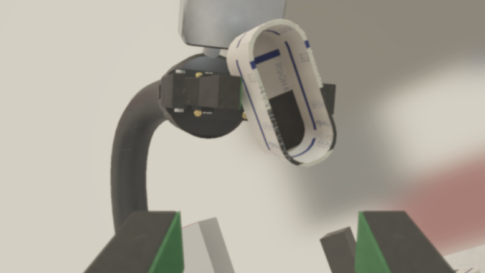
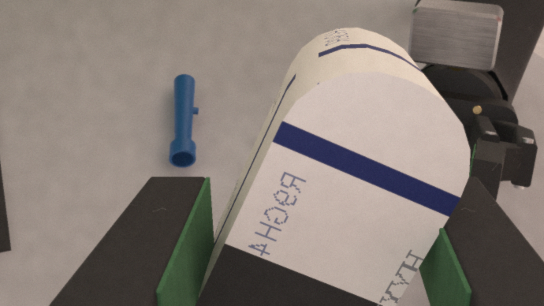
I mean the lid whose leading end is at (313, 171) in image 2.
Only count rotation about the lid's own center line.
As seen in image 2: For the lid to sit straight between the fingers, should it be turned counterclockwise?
yes
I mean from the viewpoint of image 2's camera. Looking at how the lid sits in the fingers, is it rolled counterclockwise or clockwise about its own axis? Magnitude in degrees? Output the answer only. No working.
clockwise, 25 degrees
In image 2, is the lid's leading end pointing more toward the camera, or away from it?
away
